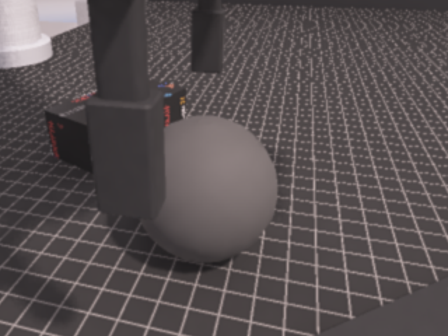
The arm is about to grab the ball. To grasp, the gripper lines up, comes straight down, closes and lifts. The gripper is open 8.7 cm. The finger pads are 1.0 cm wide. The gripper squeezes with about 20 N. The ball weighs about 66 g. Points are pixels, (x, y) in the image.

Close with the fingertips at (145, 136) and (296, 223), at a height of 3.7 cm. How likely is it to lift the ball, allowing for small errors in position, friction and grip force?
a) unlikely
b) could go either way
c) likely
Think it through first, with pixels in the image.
Way in: clear.
The fingers overlap it by 2.3 cm from their tips.
Width at the pads: 5.6 cm
Once gripped, the pads press on it about 10° from head-on.
Weight: about 66 g
Center of mass: (204, 187), 0.2 cm horizontally from the middle of where it's gripped
The pads can hold that.
Answer: c
